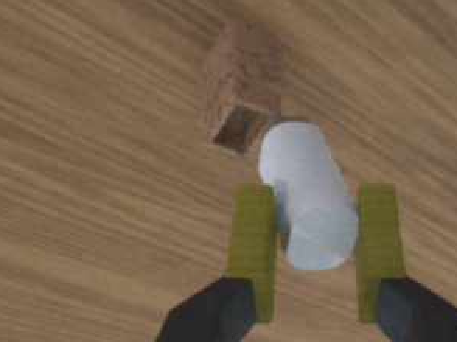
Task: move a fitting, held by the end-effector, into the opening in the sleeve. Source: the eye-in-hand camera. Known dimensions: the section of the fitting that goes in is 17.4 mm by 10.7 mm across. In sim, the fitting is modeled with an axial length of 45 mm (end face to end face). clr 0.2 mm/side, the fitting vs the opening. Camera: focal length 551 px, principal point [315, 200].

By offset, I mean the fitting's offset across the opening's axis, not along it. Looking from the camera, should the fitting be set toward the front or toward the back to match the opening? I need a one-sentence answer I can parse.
It should be set toward the front.

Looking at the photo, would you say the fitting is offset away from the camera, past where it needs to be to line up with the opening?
Yes

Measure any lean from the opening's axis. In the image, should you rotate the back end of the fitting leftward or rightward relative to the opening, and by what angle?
Leftward, 8°

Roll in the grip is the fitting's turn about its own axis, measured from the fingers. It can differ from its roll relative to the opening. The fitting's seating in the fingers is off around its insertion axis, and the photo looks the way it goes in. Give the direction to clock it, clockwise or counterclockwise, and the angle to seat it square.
counterclockwise, 11°

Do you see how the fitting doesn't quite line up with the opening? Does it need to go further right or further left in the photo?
It needs to go further left.

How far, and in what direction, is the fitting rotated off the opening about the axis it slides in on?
18 degrees counterclockwise

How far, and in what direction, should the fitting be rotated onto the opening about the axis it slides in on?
18 degrees clockwise

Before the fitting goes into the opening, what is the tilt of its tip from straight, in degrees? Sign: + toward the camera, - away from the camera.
-15°

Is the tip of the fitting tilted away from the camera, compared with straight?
Yes
